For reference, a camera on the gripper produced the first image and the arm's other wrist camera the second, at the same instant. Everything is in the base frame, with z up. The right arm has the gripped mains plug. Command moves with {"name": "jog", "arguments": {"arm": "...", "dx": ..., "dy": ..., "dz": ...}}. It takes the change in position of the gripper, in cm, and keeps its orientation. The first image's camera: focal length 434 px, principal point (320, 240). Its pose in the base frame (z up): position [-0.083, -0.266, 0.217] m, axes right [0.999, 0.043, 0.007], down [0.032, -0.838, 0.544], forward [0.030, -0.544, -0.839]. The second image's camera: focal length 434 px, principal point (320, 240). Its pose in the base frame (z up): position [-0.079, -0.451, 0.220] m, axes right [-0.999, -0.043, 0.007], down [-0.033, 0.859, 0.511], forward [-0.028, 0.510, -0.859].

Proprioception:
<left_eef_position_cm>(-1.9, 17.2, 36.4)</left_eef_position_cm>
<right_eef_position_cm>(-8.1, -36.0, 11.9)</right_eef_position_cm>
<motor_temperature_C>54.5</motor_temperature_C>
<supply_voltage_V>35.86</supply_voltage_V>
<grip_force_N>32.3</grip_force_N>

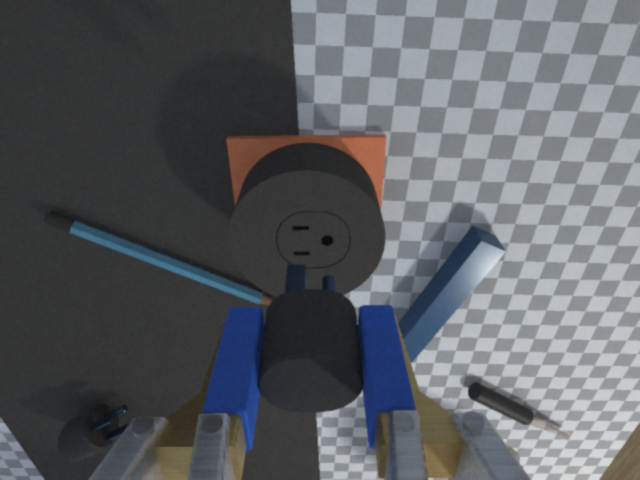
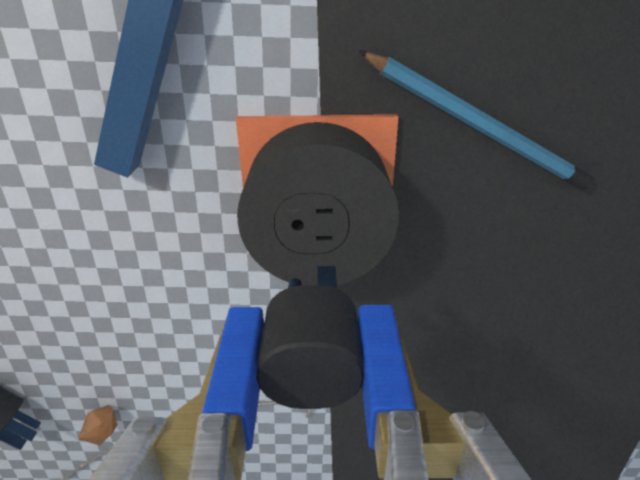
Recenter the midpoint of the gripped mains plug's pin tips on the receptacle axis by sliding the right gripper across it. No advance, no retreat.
{"name": "jog", "arguments": {"arm": "right", "dx": 0.1, "dy": -0.5, "dz": 0.0}}
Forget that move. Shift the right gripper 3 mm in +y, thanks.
{"name": "jog", "arguments": {"arm": "right", "dx": 0.0, "dy": 0.3, "dz": 0.0}}
